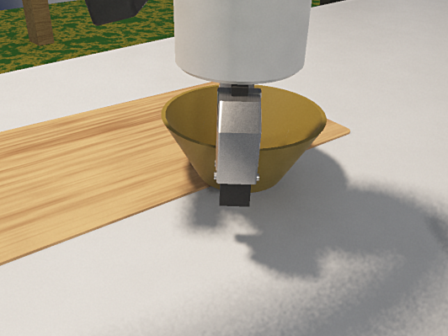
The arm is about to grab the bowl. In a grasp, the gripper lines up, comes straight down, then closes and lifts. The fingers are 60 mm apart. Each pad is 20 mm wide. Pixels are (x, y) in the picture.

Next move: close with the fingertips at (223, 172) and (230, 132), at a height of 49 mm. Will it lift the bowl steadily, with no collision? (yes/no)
no
